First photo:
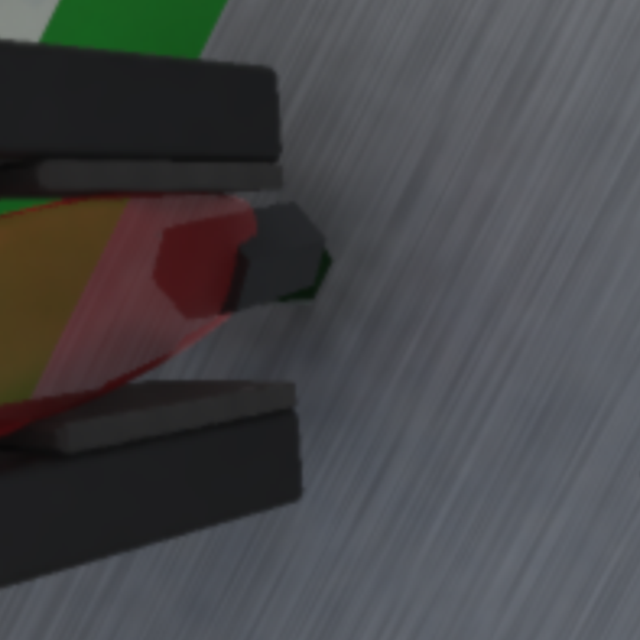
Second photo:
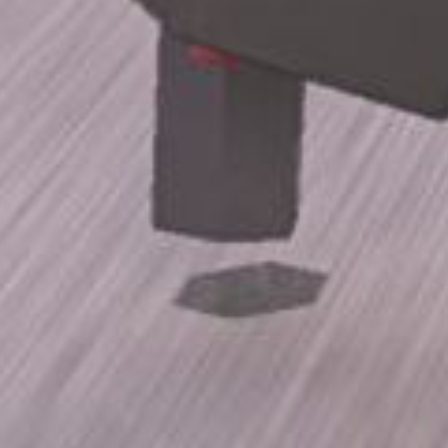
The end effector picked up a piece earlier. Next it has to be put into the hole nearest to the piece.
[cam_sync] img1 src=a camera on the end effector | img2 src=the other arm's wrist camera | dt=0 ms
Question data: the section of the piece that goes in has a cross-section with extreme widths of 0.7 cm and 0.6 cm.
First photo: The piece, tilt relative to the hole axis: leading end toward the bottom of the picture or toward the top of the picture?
Up

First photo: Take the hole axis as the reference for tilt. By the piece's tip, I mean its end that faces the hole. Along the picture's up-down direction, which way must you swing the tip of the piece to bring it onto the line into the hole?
Downward

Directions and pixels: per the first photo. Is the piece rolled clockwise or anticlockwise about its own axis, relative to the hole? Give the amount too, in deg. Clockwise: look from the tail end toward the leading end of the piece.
Anticlockwise, 8 degrees

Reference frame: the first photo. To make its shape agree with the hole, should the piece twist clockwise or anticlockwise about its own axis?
Clockwise

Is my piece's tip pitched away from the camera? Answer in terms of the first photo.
No.

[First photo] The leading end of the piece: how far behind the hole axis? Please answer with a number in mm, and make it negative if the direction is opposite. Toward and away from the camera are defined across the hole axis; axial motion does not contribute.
-1.4

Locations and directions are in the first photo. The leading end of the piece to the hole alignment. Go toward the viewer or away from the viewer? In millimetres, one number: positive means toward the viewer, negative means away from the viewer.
-1.4
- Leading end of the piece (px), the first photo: (283, 246)
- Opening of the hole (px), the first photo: (283, 262)
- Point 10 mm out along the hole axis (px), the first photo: (234, 271)
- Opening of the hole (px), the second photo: (251, 289)
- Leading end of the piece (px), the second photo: (225, 228)
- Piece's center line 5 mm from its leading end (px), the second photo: (230, 111)
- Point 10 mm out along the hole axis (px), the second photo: (227, 68)
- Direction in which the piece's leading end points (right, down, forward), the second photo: [-0.08, 0.94, 0.33]
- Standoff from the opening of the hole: 3.5 mm
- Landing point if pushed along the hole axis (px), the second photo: (233, 304)
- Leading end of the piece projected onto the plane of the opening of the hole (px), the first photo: (299, 243)

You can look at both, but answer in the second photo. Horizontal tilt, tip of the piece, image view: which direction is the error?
Left

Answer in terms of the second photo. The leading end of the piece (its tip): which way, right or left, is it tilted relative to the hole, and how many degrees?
Left, 9°
